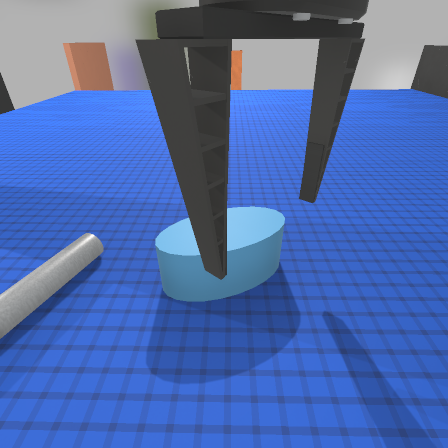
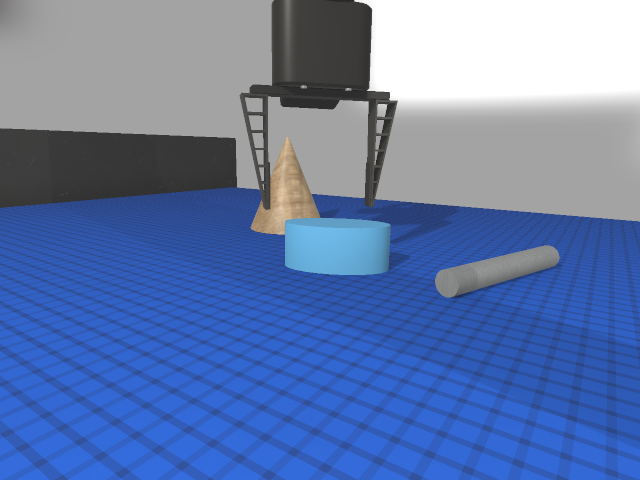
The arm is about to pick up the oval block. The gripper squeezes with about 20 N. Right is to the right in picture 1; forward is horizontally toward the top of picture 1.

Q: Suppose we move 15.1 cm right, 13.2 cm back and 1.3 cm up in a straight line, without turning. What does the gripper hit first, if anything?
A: Nothing
